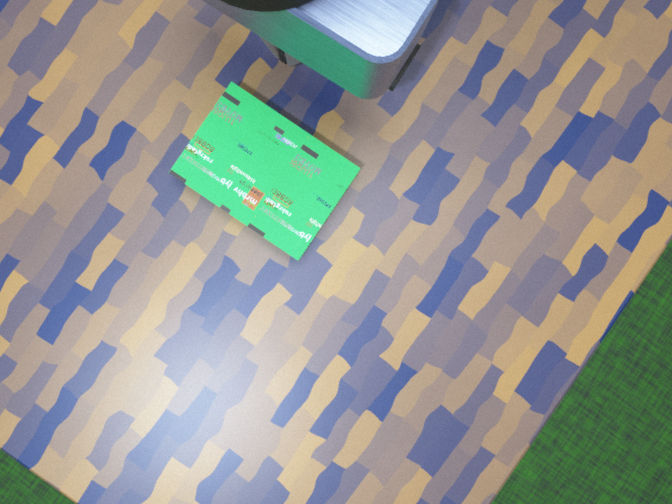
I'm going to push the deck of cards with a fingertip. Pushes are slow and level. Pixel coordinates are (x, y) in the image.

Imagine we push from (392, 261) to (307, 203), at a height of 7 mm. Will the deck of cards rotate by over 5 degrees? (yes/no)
no
